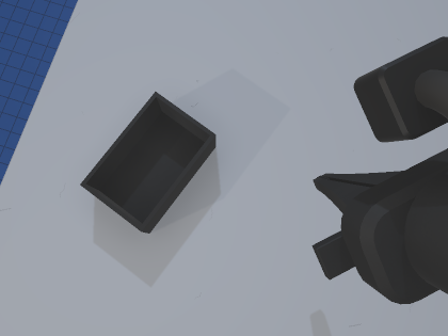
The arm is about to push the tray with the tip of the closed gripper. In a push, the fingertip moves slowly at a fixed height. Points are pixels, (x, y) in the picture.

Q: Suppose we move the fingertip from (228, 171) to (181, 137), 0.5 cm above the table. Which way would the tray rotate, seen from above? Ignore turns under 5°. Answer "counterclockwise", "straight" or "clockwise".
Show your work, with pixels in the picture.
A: In the picture, it goes mostly left.
The center of mass is at (153, 165).
The push's line passes above the center of mass.
Pushing left, above the center of mass, turns it counterclockwise.
Answer: counterclockwise
